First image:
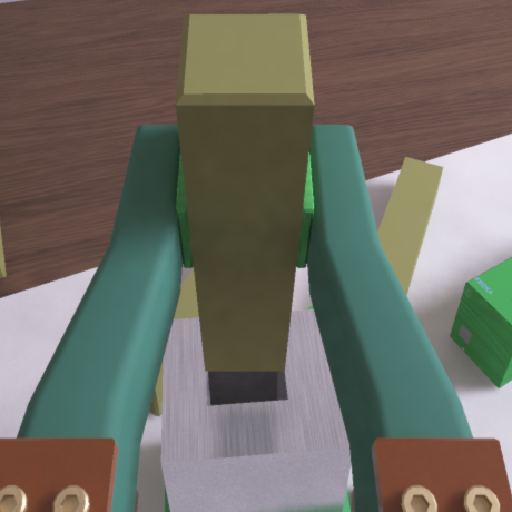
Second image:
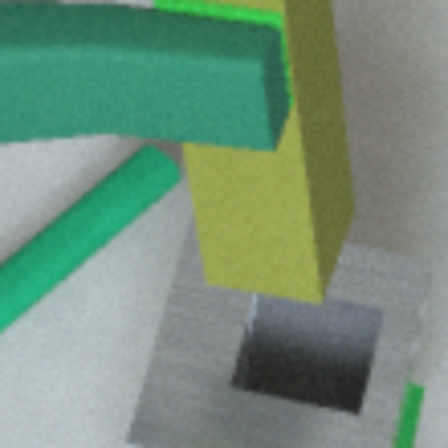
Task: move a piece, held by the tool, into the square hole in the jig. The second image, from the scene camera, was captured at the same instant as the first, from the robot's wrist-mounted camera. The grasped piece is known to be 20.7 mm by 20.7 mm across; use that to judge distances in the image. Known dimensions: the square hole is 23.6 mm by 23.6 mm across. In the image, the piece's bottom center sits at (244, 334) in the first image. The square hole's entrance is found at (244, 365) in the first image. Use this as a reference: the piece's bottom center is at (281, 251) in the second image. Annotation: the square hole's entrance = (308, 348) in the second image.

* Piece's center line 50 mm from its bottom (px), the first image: (244, 236)
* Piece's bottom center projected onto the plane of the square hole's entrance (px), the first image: (246, 387)
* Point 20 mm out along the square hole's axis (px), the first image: (243, 327)
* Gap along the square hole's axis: 26.9 mm
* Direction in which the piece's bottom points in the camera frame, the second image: [0.17, 0.59, 0.79]
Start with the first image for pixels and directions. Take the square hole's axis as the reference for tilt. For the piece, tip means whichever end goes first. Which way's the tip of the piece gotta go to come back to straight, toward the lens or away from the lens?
Toward
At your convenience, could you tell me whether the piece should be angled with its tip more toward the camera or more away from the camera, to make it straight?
Toward
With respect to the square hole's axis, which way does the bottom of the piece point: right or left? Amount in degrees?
Left, 1°
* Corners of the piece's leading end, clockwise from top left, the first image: (212, 303), (277, 303), (279, 368), (209, 368)
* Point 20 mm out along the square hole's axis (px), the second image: (317, 283)
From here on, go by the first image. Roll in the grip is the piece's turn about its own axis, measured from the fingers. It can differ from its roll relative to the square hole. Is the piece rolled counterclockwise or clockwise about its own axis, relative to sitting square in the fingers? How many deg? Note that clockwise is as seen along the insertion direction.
0°
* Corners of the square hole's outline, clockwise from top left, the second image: (257, 282), (385, 309), (360, 415), (229, 387)
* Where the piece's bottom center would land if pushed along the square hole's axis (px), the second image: (270, 339)
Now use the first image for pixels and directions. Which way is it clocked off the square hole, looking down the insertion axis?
Clockwise
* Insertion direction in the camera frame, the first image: [0.01, 0.78, 0.62]
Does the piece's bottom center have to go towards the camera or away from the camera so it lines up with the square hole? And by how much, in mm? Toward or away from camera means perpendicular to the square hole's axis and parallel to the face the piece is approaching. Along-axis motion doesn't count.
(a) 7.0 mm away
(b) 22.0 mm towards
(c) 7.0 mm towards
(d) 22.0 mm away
a
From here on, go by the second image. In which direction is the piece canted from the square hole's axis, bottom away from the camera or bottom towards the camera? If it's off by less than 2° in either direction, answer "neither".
neither
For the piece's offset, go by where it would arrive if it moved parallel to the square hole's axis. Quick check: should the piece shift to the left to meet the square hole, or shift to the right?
It should shift to the right.
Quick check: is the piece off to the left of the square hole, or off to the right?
It's off to the left.
